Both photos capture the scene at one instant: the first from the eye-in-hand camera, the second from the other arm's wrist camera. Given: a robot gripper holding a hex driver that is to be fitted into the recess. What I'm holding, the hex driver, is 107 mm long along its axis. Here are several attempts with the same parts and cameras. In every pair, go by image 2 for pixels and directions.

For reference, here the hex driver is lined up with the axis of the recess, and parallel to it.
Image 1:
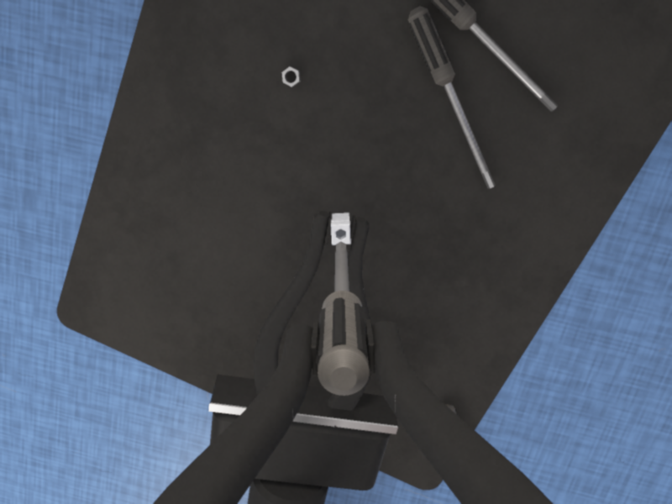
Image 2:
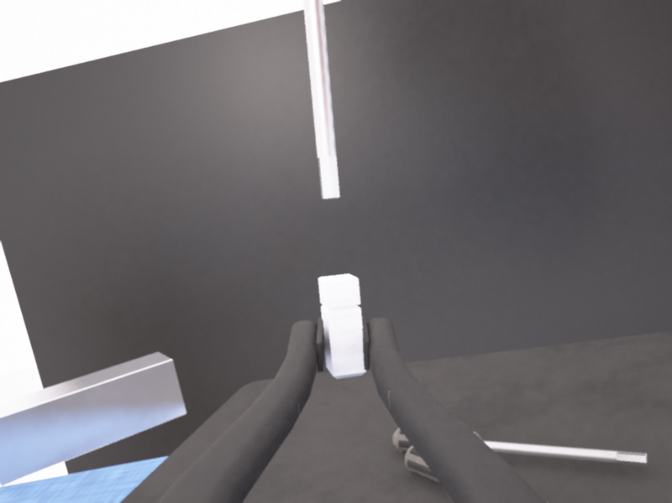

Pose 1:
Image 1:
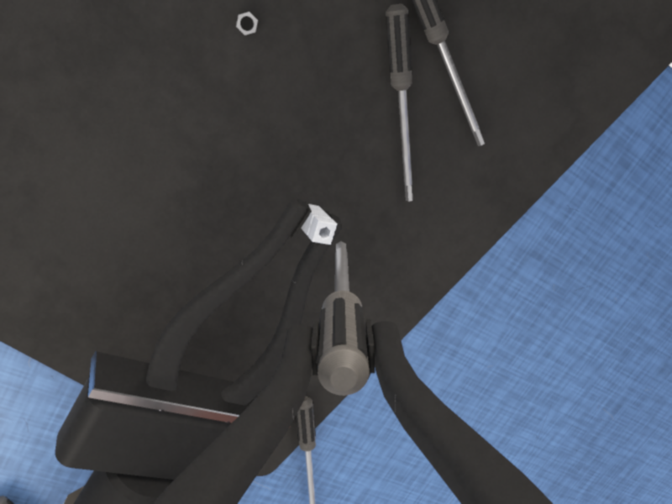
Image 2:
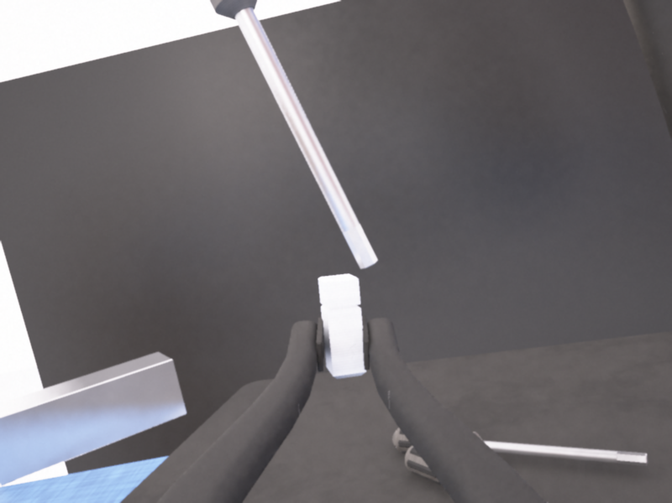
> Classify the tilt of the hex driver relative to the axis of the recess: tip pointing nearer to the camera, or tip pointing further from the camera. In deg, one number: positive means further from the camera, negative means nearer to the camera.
3
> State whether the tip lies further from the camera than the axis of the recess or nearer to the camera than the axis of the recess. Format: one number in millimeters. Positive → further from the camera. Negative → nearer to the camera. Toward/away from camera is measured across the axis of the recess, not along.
-2
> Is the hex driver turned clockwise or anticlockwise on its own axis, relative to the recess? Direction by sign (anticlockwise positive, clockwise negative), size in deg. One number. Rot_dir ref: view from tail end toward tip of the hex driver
19
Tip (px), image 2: (369, 265)
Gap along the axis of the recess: 2 mm

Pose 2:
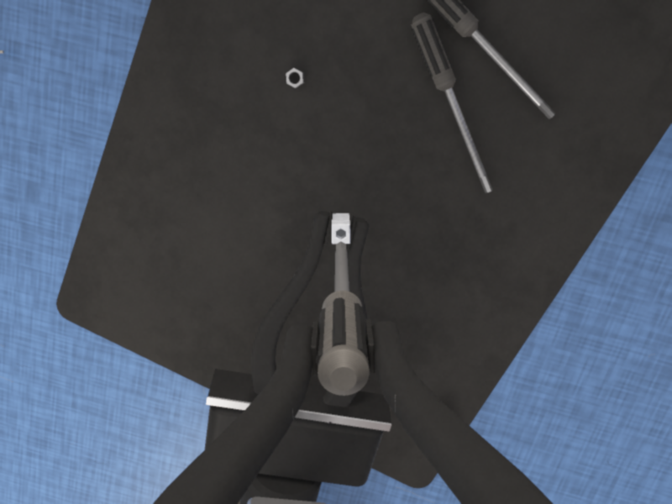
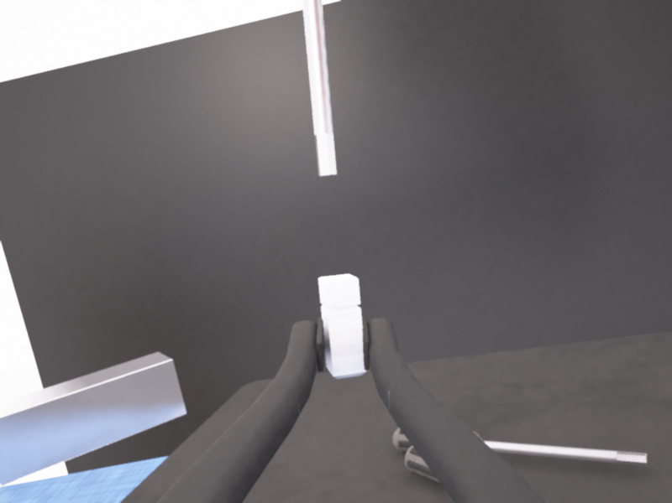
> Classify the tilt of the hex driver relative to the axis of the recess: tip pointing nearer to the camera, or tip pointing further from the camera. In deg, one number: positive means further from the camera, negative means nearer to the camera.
0
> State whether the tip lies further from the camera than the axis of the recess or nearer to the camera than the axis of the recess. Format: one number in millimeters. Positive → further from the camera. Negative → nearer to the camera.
1
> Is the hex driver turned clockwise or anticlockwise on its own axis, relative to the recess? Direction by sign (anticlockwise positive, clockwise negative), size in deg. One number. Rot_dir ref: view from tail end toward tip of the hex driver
1
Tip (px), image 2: (327, 176)
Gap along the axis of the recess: 25 mm

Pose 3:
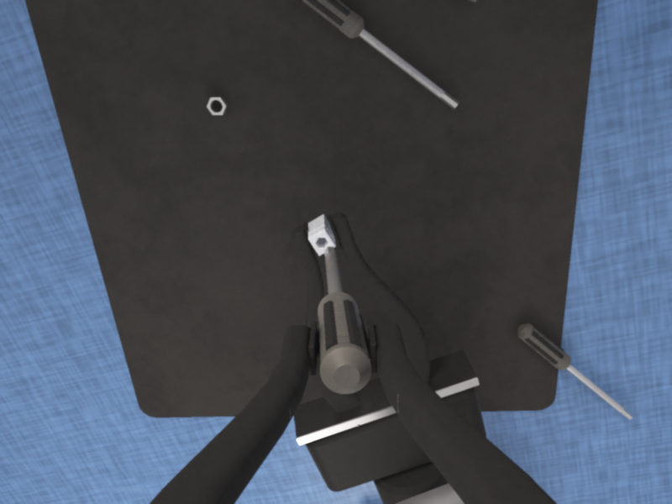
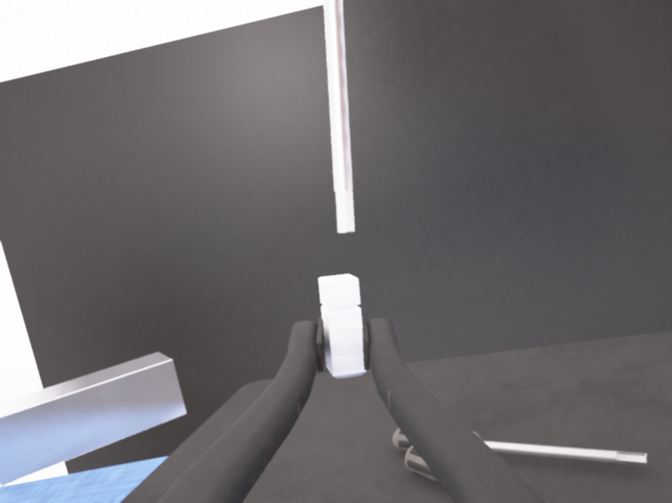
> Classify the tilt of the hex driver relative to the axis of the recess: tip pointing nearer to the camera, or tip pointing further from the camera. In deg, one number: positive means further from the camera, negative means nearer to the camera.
-5
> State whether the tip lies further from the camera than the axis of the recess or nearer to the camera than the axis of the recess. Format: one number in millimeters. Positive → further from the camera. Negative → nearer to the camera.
-1
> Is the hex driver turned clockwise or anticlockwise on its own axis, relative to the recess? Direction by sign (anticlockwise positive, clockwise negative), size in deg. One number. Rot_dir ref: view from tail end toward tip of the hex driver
-5
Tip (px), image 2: (346, 233)
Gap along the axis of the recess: 11 mm
